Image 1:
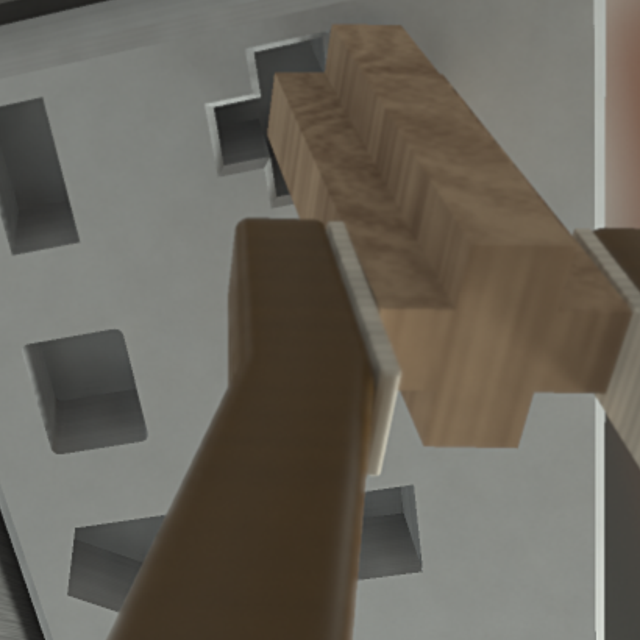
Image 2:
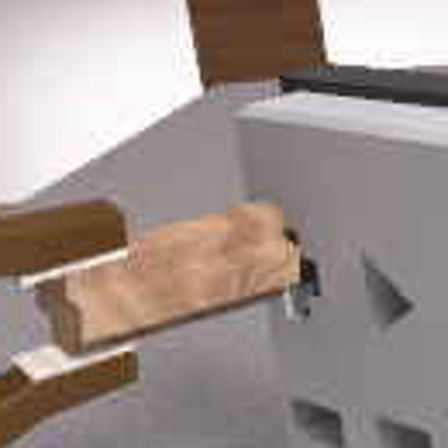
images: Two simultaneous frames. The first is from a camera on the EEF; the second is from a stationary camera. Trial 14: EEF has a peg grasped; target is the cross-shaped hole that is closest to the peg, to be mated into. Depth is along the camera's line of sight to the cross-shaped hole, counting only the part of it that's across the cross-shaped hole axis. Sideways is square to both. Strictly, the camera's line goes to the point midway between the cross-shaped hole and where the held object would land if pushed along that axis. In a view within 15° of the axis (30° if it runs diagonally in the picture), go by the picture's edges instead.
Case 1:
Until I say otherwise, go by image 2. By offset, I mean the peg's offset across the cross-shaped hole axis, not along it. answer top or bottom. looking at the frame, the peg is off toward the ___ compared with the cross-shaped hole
top
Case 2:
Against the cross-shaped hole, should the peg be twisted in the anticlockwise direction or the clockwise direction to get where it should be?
anticlockwise
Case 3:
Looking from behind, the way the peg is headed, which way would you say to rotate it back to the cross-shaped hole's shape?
Counterclockwise.
